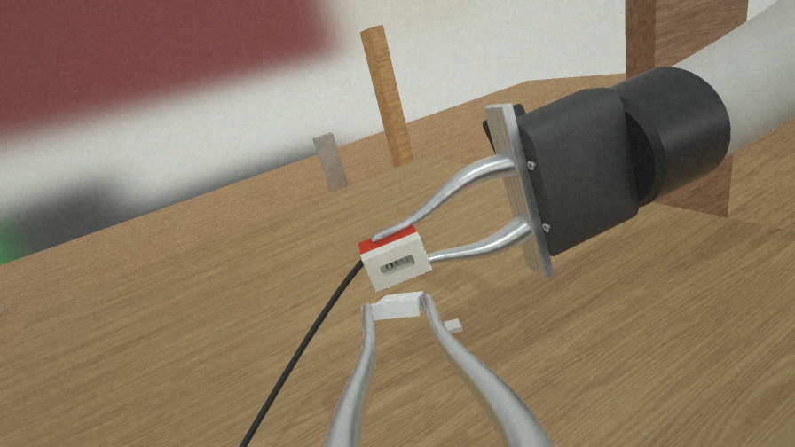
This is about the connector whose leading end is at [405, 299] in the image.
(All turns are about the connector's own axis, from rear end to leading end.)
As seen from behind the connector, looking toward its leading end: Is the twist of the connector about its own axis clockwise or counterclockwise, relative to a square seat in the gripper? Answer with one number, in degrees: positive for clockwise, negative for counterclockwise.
-1

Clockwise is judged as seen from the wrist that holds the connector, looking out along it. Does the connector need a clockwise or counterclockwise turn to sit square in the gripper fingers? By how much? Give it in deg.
1° clockwise

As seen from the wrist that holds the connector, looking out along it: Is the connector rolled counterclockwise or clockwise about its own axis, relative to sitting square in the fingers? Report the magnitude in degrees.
1° counterclockwise

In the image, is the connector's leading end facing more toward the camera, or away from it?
away
